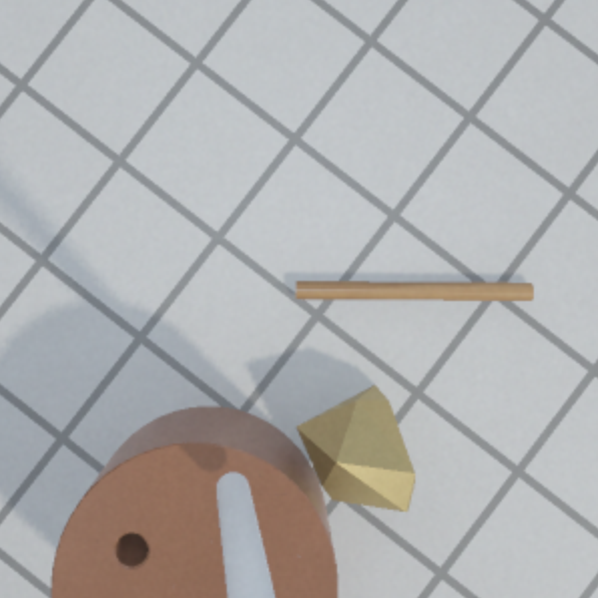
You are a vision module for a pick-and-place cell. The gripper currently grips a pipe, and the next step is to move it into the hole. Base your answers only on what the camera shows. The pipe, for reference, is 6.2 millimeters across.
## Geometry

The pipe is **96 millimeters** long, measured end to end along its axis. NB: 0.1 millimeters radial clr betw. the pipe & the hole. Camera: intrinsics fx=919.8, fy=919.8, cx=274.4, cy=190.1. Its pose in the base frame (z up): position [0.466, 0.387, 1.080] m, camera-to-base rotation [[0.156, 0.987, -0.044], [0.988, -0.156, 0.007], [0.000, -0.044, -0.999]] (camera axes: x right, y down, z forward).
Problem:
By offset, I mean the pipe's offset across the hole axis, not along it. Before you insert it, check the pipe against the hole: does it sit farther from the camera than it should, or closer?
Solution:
Closer

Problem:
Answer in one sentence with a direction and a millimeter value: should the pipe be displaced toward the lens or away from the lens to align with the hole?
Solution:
It should be displaced 19.3 mm away from the lens.
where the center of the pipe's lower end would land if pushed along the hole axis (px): [234, 479]

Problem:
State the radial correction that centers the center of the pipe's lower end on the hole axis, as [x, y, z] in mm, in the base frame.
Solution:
[10.5, -22.1, 0.0]
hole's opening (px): [131, 550]
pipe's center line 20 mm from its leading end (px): [238, 523]
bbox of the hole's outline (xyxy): [114, 533, 147, 567]

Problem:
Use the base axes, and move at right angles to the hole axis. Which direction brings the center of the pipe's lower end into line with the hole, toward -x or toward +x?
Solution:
+x

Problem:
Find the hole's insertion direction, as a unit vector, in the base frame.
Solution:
[0.00, 0.00, -1.00]
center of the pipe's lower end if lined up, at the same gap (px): [125, 563]
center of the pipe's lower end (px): [232, 489]

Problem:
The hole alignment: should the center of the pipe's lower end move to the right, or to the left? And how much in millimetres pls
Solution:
14.9 mm left

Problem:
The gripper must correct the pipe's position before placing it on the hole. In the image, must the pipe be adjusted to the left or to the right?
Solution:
To the left
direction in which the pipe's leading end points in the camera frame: [-0.09, 0.04, 0.99]

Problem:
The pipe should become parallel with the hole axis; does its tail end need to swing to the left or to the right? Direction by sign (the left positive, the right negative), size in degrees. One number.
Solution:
5
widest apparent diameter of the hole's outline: 34 px
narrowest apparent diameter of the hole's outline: 33 px
